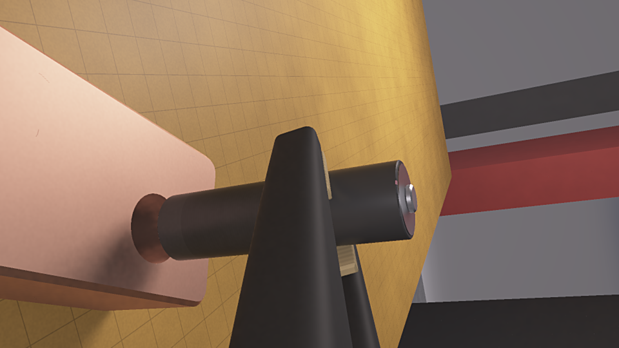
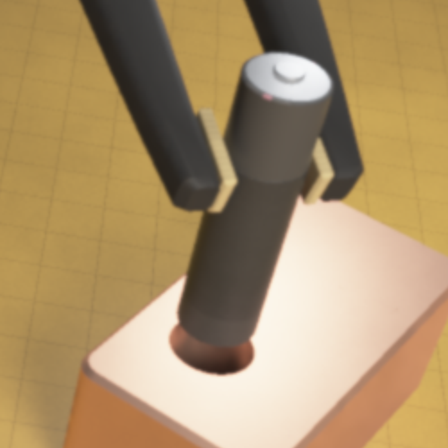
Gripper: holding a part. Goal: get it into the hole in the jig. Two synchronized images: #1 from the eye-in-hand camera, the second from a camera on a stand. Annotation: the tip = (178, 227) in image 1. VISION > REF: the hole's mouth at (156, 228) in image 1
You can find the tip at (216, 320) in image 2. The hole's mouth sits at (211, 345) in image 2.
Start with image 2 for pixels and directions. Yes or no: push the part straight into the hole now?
No. Move the part 0.5 mm to the right. Then slide it straight in.
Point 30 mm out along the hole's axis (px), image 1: (277, 212)
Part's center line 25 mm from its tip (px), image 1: (281, 214)
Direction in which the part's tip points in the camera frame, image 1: [-0.92, 0.14, 0.37]
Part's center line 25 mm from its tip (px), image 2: (249, 207)
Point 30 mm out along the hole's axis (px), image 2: (251, 211)
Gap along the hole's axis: 5.8 mm
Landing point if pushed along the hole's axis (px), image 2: (208, 345)
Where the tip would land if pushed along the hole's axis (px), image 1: (157, 230)
